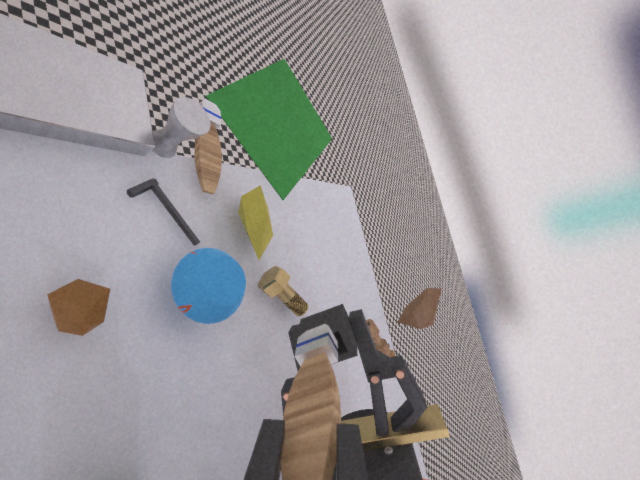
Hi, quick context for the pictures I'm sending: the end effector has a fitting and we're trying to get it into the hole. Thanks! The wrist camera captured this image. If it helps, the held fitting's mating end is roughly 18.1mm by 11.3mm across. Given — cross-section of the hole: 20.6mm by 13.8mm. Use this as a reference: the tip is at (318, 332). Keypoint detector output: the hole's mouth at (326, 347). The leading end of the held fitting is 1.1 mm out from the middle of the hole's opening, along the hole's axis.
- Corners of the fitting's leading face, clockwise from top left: (306, 331), (324, 323), (330, 333), (312, 340)
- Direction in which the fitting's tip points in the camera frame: [0.05, -0.33, 0.94]
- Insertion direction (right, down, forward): [0.09, -0.25, 0.96]
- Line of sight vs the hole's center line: 33°
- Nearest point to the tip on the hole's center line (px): (326, 348)
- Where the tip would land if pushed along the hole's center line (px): (318, 331)
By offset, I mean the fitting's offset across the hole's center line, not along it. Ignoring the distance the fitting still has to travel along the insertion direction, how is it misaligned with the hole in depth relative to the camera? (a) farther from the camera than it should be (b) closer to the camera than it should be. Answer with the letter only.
b
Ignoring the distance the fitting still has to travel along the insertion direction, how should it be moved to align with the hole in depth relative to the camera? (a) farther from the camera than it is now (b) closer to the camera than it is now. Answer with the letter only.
a
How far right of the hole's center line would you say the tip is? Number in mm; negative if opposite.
-5.5
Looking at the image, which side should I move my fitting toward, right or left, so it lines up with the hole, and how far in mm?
Right, 5.5 mm
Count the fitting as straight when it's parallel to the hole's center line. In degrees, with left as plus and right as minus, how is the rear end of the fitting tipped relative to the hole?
-3°
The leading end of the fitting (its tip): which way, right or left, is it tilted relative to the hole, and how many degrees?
Left, 3°
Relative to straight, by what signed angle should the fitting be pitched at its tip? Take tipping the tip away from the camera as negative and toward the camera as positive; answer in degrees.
-4°
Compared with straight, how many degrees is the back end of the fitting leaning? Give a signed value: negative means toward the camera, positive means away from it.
+4°
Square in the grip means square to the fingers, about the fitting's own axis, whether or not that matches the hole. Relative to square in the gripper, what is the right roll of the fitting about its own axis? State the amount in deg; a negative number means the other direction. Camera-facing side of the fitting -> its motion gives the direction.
-27
